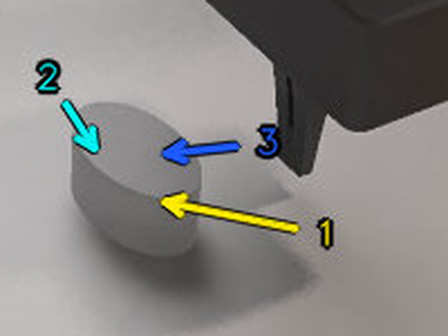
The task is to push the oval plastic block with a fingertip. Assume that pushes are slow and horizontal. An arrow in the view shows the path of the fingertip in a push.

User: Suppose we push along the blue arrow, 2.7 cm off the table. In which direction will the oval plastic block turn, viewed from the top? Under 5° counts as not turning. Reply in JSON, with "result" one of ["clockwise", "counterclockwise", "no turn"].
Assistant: {"result": "no turn"}
